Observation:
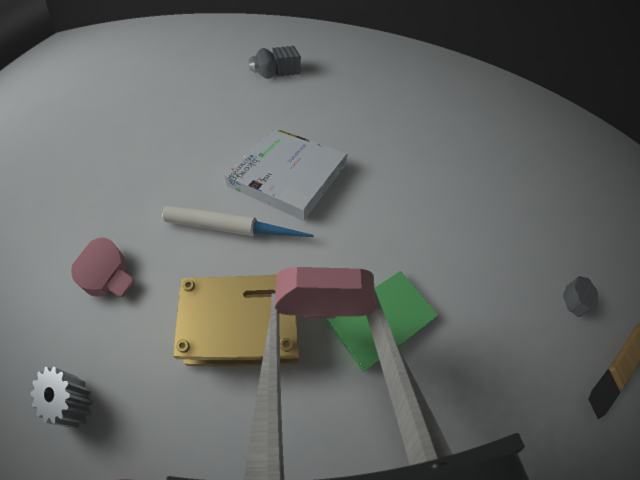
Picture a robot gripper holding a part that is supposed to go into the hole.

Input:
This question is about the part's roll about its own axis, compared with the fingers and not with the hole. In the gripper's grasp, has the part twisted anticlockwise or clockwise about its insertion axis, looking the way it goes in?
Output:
Clockwise

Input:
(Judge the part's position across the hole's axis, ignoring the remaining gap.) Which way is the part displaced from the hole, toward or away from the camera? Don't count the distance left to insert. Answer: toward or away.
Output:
toward

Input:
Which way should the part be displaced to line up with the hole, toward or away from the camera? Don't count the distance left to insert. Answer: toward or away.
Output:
away

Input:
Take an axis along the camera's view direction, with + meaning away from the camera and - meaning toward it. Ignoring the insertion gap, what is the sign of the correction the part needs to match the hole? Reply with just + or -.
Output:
+

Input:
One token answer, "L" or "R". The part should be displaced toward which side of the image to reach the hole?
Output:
L

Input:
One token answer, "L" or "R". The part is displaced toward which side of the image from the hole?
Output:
R

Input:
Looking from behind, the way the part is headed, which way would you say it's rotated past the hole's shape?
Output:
Clockwise.

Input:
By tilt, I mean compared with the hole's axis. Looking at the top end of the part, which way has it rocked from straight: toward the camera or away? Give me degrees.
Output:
Toward the camera, 7°

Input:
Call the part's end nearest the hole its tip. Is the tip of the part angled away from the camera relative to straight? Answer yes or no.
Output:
yes
